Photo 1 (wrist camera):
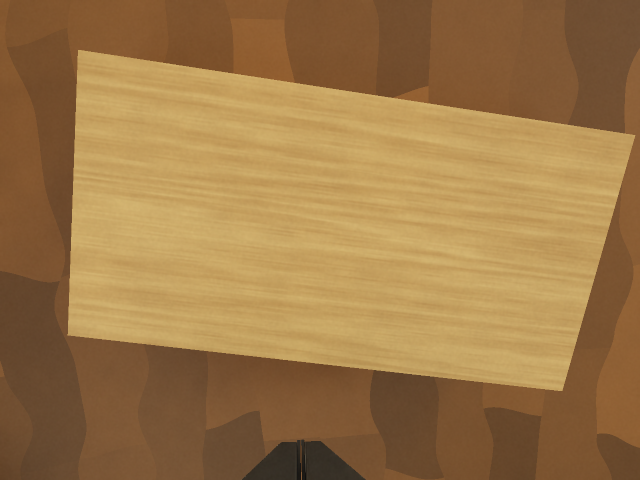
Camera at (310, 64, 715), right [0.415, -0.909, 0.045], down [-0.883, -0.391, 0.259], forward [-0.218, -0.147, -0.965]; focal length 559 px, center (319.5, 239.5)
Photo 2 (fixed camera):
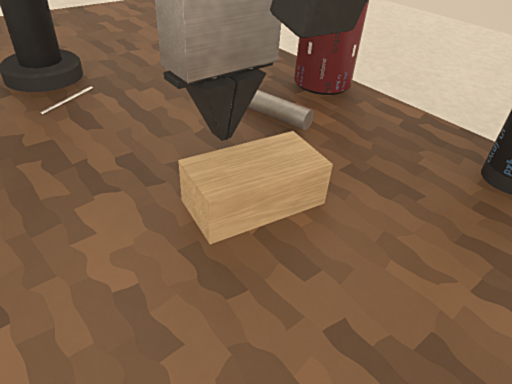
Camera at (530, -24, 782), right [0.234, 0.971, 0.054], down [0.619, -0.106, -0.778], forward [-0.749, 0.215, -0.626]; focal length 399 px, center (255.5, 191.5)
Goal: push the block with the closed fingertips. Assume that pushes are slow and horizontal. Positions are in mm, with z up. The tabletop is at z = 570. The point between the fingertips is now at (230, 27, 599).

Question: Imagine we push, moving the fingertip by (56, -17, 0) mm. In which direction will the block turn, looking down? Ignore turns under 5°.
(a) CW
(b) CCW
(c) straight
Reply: b

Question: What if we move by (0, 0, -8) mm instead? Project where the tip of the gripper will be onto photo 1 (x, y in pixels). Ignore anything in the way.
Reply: (301, 449)

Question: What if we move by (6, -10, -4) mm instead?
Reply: (346, 451)
